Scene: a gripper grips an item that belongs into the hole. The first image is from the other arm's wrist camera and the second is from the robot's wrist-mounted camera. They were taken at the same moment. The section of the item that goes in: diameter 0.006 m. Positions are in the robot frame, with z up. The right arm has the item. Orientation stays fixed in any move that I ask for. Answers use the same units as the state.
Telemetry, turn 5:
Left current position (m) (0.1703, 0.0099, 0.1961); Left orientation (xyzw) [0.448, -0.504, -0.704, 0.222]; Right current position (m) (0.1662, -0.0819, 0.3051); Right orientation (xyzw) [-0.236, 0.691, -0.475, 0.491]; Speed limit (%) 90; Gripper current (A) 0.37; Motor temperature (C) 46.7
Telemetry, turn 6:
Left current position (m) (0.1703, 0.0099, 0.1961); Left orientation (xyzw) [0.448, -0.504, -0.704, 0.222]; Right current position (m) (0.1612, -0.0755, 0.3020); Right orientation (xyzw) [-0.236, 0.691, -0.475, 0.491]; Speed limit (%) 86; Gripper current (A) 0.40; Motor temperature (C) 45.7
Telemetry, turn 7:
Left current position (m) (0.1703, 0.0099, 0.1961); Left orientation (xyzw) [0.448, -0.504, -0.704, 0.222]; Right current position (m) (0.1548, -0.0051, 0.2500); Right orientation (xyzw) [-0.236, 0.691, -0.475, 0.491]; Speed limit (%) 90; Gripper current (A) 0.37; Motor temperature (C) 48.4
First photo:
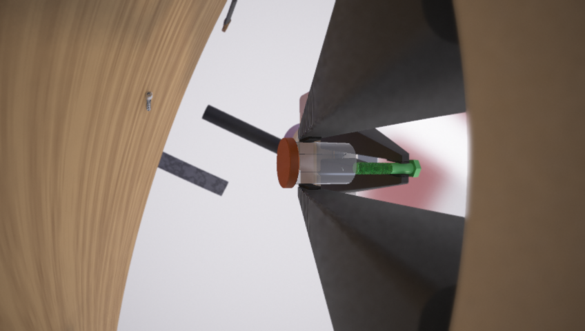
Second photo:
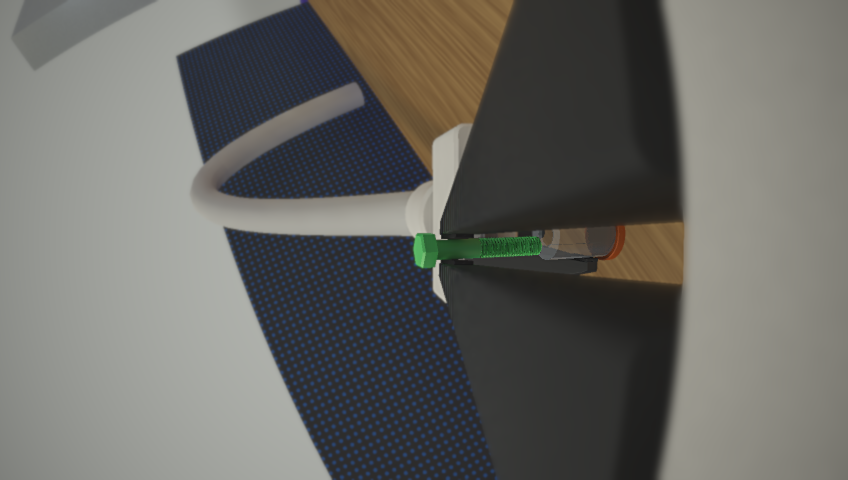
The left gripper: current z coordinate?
0.1961 m
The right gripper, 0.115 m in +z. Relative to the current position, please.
(0.0000, 0.0000, 0.1150)
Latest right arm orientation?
[-0.236, 0.691, -0.475, 0.491]
